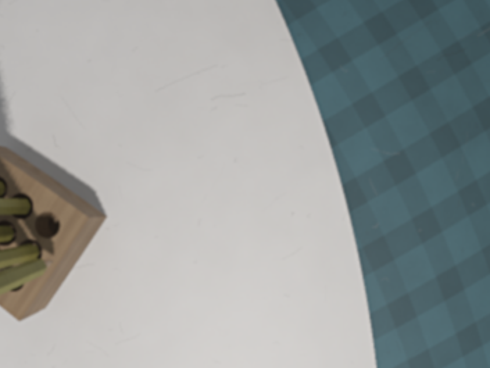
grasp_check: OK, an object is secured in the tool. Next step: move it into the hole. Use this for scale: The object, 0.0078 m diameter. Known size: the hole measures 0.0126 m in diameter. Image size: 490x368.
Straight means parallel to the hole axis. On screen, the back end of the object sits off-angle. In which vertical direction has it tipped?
Down
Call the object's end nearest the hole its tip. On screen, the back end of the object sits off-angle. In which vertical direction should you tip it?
Up
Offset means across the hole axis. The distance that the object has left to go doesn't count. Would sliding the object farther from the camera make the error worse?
No
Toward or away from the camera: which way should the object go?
Away from the camera
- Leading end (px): (51, 261)
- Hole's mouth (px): (47, 225)
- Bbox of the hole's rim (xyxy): [34, 211, 60, 238]
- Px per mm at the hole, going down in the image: 2.2
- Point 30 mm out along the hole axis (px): (24, 227)
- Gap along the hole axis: 7.5 mm
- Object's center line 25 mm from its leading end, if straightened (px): (32, 266)
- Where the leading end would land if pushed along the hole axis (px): (56, 259)
